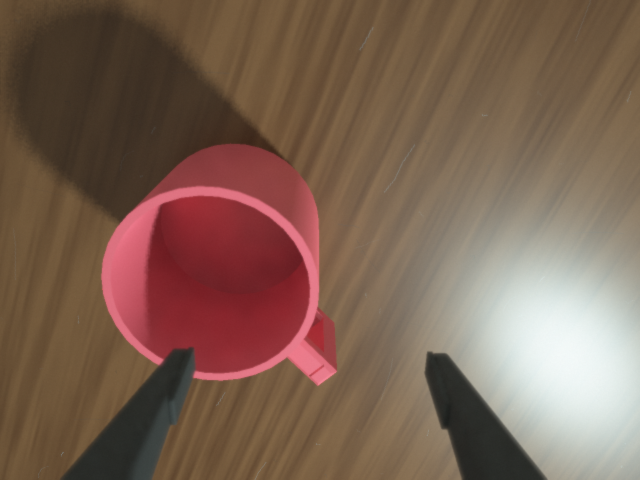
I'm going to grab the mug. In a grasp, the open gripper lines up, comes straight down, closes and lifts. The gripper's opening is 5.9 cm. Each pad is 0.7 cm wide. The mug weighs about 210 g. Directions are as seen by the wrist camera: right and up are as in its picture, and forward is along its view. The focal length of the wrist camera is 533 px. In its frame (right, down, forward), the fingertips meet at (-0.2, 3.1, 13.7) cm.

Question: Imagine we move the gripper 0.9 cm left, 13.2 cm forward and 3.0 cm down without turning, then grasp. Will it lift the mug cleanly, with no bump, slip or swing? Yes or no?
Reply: No
